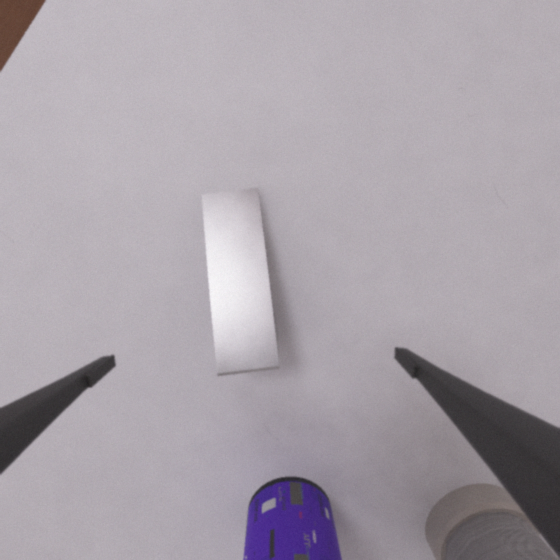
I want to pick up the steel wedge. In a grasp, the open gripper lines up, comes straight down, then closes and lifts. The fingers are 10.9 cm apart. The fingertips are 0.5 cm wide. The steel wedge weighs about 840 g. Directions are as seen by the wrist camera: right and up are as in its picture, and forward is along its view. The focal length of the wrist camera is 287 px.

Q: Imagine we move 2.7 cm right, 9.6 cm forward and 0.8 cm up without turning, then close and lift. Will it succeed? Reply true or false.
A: false
